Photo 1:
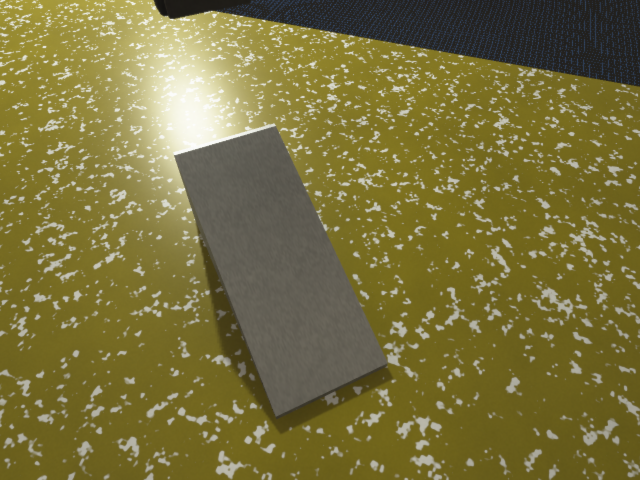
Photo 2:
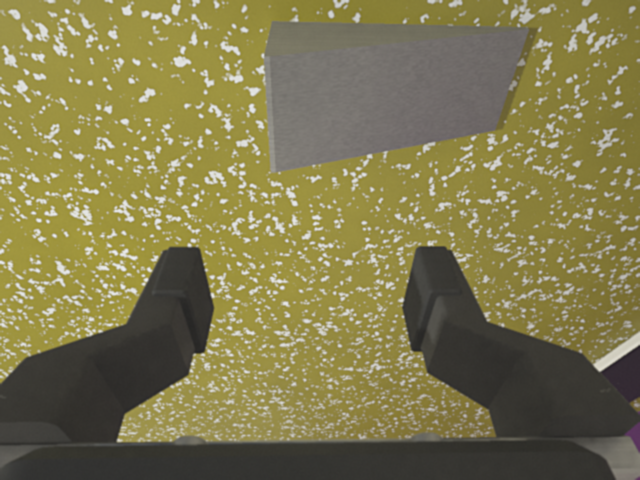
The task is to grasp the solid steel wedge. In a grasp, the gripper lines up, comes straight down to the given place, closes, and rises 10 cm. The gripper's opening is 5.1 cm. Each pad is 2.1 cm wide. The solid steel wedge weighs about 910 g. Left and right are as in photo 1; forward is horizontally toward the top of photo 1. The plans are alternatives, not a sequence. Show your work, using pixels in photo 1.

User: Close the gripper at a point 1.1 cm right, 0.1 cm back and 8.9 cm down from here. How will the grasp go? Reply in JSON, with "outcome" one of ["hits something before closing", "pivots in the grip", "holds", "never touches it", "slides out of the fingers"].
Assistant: Open fingertips: (233, 154) and (274, 227)
Their height above the table: 2.9 cm
Way in: clear.
The fingers overlap it by 1.4 cm from their tips.
They meet a corner or a slope.
That's too steep for friction to hold.
Answer: {"outcome": "slides out of the fingers"}

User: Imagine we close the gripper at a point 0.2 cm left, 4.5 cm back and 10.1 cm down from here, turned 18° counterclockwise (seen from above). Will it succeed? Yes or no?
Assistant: Open fingertips: (176, 251) and (251, 329)
Their height above the table: 1.7 cm
Way in: clear.
The fingers overlap it by 1.3 cm from their tips.
They meet a corner or a slope.
That's too steep for friction to hold.
Answer: No
